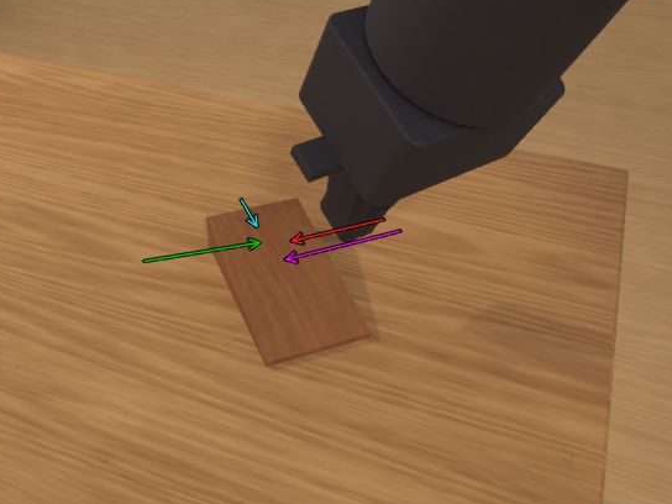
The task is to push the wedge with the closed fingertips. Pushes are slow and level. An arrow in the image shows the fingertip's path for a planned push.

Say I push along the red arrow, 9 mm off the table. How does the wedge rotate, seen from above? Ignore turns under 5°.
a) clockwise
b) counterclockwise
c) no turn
b
